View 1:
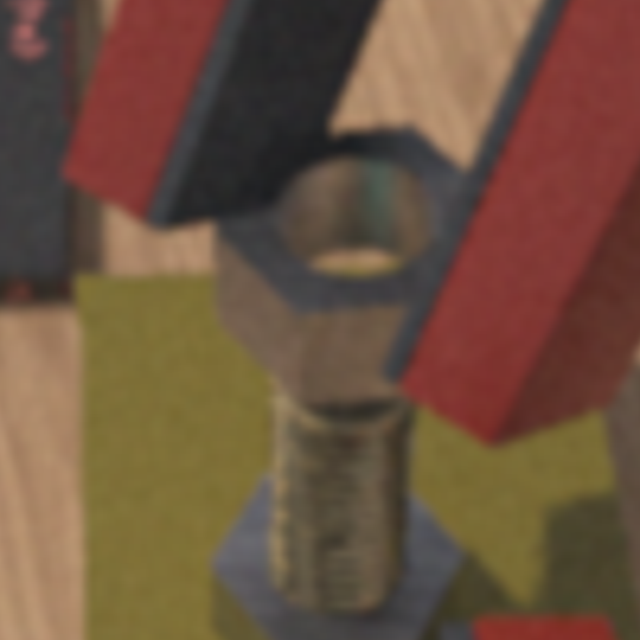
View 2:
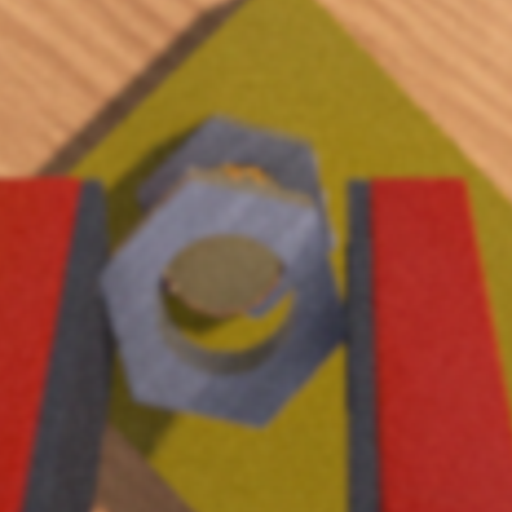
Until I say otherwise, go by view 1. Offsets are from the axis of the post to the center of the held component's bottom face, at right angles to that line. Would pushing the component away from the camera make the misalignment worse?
Yes
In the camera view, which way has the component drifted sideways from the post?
To the right
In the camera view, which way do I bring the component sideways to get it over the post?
To the left
